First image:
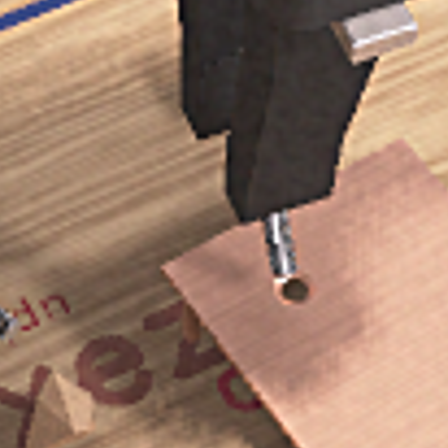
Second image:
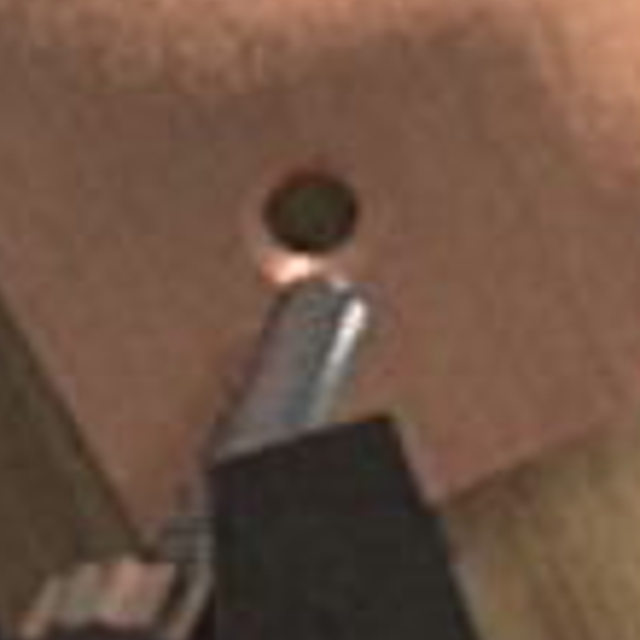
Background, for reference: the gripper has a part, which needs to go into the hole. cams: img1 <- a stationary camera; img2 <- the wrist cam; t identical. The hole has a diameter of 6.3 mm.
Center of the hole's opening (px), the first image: x=294, y=287
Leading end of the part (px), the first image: x=284, y=270
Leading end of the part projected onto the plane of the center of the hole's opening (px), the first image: x=282, y=289
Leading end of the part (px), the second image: x=322, y=309

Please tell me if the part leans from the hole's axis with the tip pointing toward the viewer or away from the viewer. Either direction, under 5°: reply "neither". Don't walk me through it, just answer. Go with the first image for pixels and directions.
Toward

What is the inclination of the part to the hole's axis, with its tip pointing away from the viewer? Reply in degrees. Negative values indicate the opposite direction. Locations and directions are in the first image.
-16
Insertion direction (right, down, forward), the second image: [0.01, -0.30, 0.95]
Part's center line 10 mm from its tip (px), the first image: x=278, y=234
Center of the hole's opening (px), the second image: x=312, y=221
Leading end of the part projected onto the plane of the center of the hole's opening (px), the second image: x=314, y=259
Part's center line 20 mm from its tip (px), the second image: x=231, y=502

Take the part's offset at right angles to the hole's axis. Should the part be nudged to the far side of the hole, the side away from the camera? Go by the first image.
Yes

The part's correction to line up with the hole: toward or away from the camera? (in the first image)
Away
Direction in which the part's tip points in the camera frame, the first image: [0.15, 0.83, 0.53]

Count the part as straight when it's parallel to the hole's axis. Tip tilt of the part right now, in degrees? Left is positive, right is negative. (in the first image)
-13°

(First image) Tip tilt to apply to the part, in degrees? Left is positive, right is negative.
+13°
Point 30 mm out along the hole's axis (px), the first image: x=302, y=210

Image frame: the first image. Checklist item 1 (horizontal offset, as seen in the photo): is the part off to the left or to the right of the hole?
Left

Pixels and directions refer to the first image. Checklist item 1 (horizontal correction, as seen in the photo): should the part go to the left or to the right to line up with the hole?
Right

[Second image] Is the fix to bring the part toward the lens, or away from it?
Toward the lens, 3 mm.
